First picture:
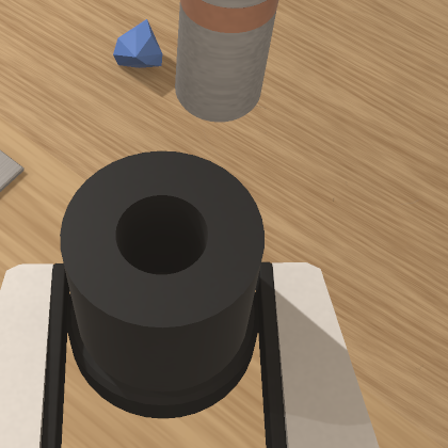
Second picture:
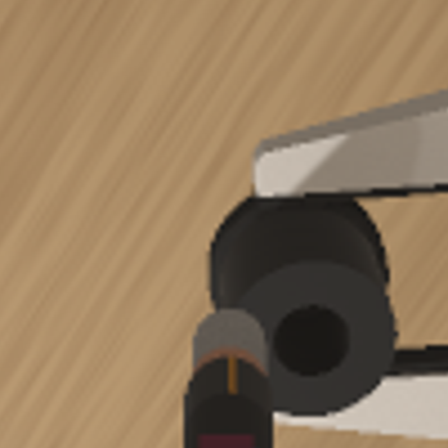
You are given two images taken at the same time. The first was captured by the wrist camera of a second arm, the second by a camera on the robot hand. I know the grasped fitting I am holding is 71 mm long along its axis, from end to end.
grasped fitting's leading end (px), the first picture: (217, 91)
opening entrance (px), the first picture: (161, 233)
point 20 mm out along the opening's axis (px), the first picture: (160, 117)
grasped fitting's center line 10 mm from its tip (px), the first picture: (226, 16)
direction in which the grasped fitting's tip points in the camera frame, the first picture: [0.02, 0.53, 0.85]
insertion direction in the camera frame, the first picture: [0.05, 0.48, 0.87]
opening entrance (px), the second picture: (311, 341)
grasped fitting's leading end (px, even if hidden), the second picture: (229, 340)
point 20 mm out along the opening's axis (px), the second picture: (326, 411)
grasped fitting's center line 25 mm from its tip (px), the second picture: (228, 431)
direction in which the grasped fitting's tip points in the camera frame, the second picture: [0.05, -0.45, 0.89]
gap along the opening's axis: 10.6 mm
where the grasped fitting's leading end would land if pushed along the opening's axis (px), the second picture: (225, 306)
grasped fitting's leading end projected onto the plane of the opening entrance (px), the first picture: (212, 152)

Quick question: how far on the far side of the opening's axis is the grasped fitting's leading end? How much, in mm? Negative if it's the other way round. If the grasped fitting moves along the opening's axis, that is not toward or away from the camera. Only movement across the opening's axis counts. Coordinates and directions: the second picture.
-6.9

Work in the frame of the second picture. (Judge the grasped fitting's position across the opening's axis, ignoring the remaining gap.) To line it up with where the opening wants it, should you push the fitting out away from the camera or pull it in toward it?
Push out

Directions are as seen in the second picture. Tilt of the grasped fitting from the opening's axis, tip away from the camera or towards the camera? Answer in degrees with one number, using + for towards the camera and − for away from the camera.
-2

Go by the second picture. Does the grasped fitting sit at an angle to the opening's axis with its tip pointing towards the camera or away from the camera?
away

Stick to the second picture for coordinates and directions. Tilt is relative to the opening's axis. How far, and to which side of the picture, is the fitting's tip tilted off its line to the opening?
3° to the right

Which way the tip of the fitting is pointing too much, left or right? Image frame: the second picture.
It points too much to the right.

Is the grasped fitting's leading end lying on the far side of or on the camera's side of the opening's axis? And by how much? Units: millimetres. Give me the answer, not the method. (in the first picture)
far side, 11.2 mm

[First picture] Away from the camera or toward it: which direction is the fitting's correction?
Toward the camera.

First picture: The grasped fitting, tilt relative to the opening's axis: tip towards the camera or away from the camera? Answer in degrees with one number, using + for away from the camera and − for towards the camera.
-3

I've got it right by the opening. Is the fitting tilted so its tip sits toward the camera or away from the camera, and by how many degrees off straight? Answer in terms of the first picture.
Tip toward the camera, 3°
